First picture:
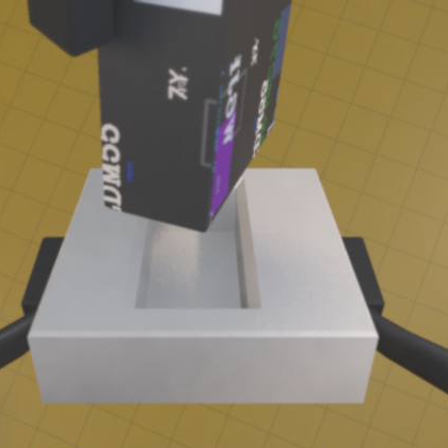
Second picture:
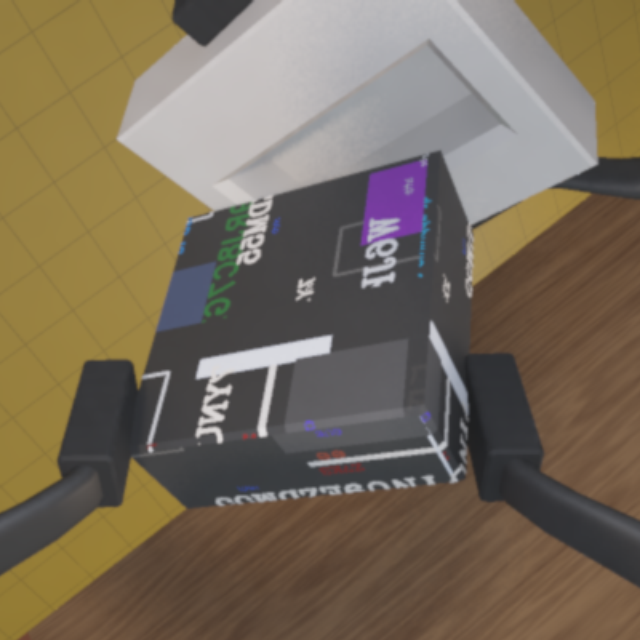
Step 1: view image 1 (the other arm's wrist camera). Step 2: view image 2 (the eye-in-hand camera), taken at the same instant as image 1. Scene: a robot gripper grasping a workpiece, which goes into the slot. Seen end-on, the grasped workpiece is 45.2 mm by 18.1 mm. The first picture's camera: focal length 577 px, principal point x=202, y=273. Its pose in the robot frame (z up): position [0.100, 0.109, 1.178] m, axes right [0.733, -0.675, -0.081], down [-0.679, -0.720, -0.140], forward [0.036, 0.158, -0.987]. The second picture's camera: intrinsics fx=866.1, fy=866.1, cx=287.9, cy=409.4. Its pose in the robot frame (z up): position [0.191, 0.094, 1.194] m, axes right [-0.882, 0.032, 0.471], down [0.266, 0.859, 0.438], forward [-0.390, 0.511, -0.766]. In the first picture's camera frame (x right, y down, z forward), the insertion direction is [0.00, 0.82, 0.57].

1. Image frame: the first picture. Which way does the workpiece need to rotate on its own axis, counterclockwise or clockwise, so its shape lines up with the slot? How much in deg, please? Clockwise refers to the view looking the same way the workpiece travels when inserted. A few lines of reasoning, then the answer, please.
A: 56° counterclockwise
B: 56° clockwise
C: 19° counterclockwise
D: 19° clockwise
Across its leading end, its midline runs from x=160, y=156 to x=239, y=174
Matched to the slot, that would run from x=157, y=162 to x=241, y=167
So it's rolled about 19° clockwise
Answer: C
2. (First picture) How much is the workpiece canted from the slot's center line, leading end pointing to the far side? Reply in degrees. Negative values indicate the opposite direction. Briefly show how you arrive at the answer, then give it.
Leading end at x=199, y=164
20 mm back along its center line: x=206, y=61
If it were straight, that would be at x=199, y=59
The difference has a component of 1.9 px to the near side
At about 1.55 px/mm, that's 1.9 / 1.55 = 1.2 mm
Its back end leans asin(1.2 / 20) = 3° that way, so its leading end points to the far side
Answer: 3
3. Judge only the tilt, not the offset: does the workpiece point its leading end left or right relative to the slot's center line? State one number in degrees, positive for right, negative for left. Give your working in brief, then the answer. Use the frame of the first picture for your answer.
Leading end at x=199, y=164
20 mm back along its center line: x=206, y=61
If it were straight, that would be at x=199, y=59
The difference has a component of 7.5 px right
At about 5.72 px/mm, that's 7.5 / 5.72 = 1.3 mm
Its back end leans asin(1.3 / 20) = 4° that way, so its leading end points left
Answer: -4
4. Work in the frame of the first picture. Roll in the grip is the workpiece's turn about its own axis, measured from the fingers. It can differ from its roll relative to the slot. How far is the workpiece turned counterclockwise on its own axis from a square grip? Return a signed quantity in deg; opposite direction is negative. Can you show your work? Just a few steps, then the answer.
Across its leading end, its midline runs from x=160, y=156 to x=239, y=174
Square in the fingers, that would run from x=170, y=149 to x=231, y=181
So it's rolled about 24° counterclockwise
Answer: 24
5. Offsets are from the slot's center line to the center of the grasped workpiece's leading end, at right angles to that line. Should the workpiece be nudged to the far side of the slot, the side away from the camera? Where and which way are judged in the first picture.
No
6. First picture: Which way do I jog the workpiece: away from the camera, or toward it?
toward
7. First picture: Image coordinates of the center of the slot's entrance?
x=193, y=231
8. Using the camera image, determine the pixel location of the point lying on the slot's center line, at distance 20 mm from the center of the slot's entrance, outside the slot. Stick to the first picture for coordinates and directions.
x=192, y=138
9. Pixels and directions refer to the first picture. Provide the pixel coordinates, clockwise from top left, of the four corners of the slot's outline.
x=152, y=180, x=236, y=180, x=249, y=301, x=133, y=301
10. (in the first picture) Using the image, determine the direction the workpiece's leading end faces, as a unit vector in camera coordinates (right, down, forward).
[-0.07, 0.78, 0.62]
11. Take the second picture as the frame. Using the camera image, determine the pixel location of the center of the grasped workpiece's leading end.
x=328, y=222
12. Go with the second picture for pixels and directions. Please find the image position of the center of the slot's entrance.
x=354, y=161
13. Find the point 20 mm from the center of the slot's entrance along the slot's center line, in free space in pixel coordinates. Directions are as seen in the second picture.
x=342, y=250
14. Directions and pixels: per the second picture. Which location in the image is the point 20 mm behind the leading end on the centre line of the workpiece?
x=314, y=311
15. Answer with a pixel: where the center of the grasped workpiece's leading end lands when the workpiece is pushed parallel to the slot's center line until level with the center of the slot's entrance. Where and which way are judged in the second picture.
x=337, y=164
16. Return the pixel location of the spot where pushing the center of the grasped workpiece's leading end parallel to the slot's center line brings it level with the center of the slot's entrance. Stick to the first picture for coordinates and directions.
x=199, y=224
